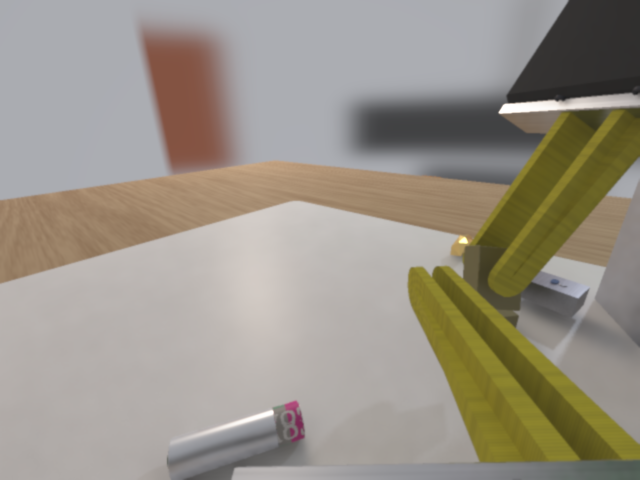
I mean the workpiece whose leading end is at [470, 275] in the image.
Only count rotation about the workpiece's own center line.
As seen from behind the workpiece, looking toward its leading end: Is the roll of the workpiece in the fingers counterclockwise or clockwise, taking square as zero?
Clockwise
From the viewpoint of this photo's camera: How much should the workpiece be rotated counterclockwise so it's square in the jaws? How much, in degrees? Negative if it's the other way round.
-23
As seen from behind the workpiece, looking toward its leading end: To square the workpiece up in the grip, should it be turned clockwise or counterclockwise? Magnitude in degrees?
Counterclockwise, 23°
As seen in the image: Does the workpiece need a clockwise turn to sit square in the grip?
Yes
